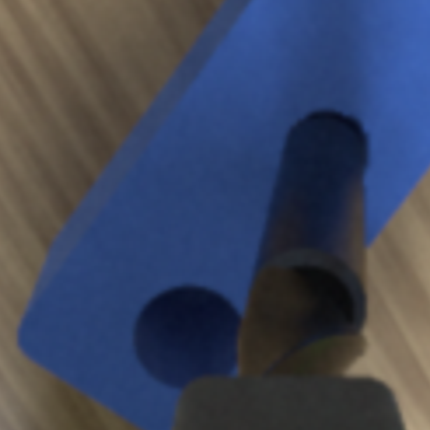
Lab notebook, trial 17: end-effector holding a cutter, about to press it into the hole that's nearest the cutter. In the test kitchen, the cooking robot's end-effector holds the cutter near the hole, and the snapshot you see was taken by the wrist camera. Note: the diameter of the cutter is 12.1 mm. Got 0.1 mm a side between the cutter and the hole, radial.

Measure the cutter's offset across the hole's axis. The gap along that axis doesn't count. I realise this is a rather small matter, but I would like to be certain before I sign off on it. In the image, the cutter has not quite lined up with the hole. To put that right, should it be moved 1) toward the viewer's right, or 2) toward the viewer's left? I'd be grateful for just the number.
1
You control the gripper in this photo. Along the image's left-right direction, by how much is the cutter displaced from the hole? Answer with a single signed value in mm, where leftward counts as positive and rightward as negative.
+1.0 mm
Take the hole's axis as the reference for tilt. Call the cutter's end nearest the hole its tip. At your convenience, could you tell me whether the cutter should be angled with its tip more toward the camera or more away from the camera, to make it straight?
Toward
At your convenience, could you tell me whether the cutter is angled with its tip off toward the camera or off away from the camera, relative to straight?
Away
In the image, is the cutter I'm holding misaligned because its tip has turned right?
Yes
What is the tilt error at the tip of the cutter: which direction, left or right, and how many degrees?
Right, 6°
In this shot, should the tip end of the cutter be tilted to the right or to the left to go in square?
It should be tilted to the left.
